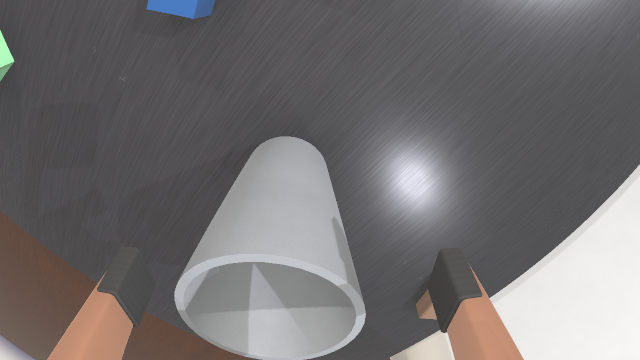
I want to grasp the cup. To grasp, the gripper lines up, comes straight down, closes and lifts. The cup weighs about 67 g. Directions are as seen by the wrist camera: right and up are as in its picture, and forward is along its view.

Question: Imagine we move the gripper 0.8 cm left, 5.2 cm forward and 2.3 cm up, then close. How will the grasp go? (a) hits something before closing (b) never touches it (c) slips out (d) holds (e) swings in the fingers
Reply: d
